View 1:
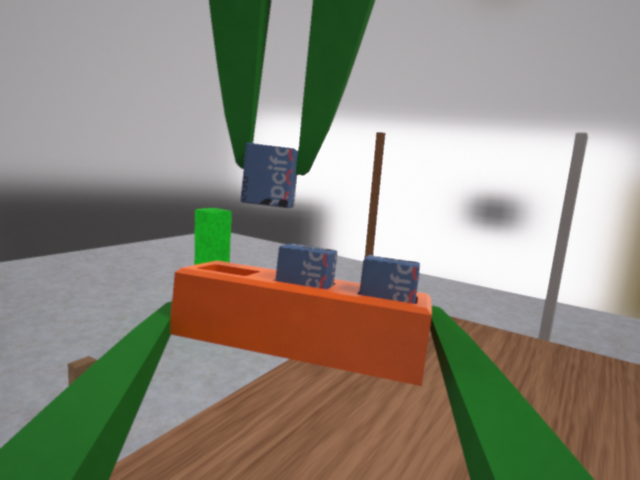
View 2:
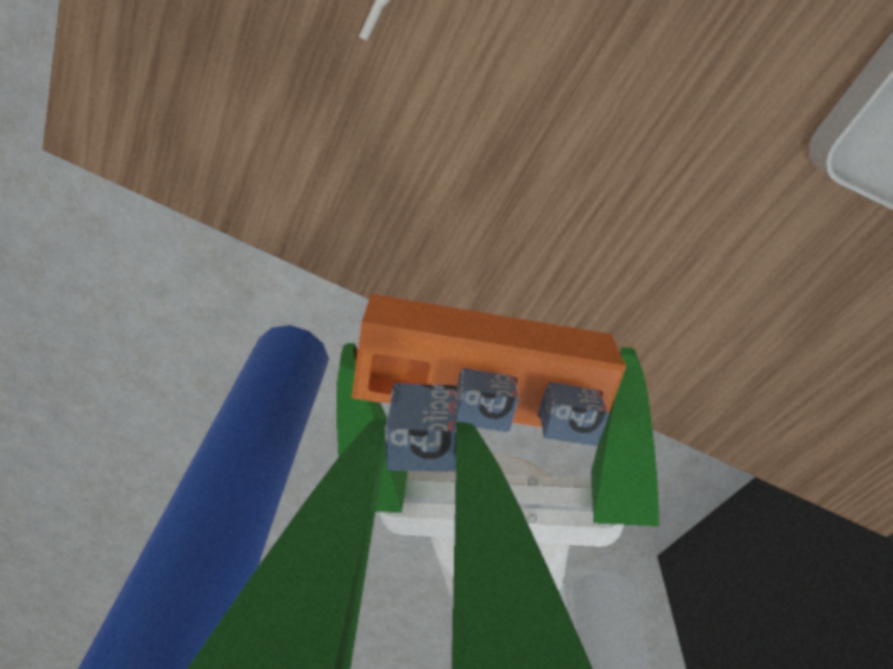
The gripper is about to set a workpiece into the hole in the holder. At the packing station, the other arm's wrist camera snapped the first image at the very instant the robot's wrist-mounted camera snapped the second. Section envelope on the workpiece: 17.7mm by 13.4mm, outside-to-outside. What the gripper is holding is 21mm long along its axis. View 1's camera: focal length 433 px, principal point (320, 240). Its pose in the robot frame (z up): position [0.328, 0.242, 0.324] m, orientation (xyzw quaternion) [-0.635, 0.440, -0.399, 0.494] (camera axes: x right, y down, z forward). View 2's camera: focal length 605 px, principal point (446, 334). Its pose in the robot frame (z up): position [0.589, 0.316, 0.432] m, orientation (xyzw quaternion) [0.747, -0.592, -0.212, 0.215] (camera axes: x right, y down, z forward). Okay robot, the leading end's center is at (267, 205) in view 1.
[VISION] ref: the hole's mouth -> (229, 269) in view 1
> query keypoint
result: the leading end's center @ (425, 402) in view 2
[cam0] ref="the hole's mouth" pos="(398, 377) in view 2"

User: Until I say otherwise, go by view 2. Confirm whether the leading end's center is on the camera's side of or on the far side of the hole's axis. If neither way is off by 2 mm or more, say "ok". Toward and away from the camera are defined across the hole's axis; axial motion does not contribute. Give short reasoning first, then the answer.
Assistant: View 2: leading end at (425, 402), hole at (398, 377)
View 1: leading end at (267, 205), hole at (229, 269)
Let g be the gap along the axis, d the offset away from view 2's camera, and s the offset to the right in view 2
s ≈ 8.9 mm
In view 2 it looks 5.9 mm out along the axis: 0.54 g + 0.84 d - 0.04 s = 5.9
In view 1 it looks 24.7 mm out along the axis: 0.99 g - 0.15 d - 0.07 s = 24.7
Solving: g = 24.3 mm, d = -8.2 mm
Answer: camera's side
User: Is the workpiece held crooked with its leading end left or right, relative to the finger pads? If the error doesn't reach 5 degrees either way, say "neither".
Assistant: neither
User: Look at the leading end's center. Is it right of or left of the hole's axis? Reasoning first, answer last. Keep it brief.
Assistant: Leading end at (425, 402), hole at (398, 377)
Gap along the axis ≈ 24.4 mm
Pushed straight in, it lands at (429, 359)
Its miss has a component of 27.8 px right
Scale that way ≈ 3.13 px/mm
Offset = 27.8 / 3.13 = 8.9 mm
Answer: right
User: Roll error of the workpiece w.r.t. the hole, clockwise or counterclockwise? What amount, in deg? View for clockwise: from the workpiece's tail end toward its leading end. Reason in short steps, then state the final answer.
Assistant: Across its leading end, its midline runs from (395, 402) to (454, 403)
Matched to the hole, that would run from (395, 398) to (454, 407)
So it's rolled about 9° counterclockwise
Answer: counterclockwise, 9 degrees
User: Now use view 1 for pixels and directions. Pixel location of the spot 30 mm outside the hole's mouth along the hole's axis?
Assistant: (237, 185)
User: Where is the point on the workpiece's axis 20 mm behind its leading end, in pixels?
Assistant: (273, 150)
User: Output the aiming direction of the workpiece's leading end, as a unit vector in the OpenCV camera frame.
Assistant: [-0.12, 0.99, 0.10]
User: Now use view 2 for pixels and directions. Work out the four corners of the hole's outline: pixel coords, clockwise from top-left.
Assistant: (372, 352), (431, 362), (424, 400), (367, 391)
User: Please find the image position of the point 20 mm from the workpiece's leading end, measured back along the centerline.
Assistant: (420, 449)
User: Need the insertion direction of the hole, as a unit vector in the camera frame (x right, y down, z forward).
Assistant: [0.03, -0.47, 0.88]
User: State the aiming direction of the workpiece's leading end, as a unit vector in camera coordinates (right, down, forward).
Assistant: [0.02, -0.49, 0.87]
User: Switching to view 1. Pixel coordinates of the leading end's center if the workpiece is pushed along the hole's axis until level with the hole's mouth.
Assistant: (260, 270)
